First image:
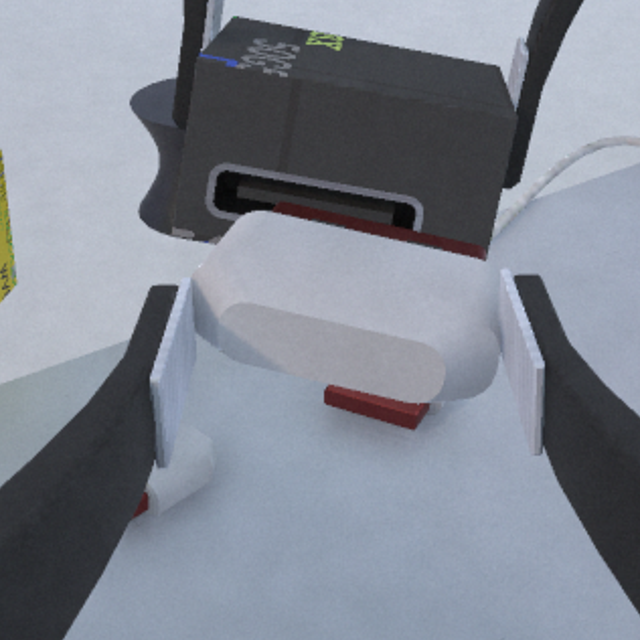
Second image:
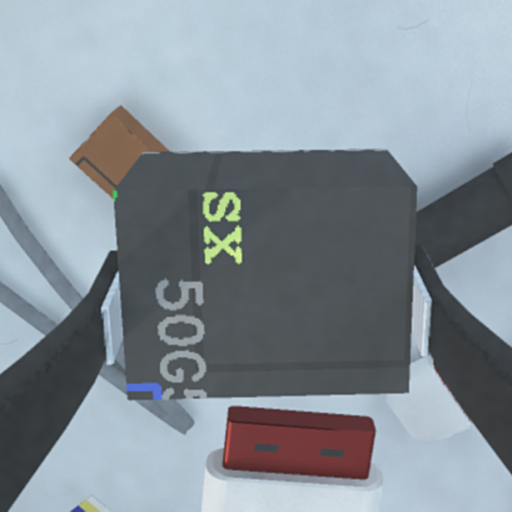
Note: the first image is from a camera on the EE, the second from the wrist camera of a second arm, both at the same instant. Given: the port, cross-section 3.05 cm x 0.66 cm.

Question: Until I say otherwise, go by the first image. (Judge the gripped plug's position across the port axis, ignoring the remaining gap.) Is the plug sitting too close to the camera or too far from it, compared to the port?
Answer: Too close

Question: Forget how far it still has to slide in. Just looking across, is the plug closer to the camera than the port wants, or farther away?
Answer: closer

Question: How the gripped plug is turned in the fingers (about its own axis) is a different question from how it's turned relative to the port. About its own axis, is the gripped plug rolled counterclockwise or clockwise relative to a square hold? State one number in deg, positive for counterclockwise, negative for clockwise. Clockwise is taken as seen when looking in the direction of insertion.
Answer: -11

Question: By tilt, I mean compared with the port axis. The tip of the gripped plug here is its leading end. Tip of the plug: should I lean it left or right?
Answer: Left.
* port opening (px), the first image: [314, 207]
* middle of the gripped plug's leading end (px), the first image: [377, 242]
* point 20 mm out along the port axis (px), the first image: [302, 256]
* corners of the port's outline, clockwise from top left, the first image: [217, 168], [418, 204], [409, 245], [211, 209]
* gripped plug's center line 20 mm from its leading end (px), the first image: [353, 297]
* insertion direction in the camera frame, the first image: [0.01, -0.28, 0.96]
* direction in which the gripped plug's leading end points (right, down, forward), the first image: [0.12, -0.25, 0.96]
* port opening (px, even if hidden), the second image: [252, 343]
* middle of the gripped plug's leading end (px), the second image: [301, 418]
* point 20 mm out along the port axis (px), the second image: [253, 433]
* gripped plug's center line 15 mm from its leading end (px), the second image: [293, 483]
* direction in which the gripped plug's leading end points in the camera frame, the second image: [0.11, -0.97, -0.23]
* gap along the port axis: 15 mm
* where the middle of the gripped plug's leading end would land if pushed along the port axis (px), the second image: [301, 347]
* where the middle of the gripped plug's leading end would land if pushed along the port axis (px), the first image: [380, 205]

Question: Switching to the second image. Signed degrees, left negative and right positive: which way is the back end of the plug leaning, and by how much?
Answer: -7°

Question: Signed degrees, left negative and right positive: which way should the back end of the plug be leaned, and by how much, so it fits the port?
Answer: +7°
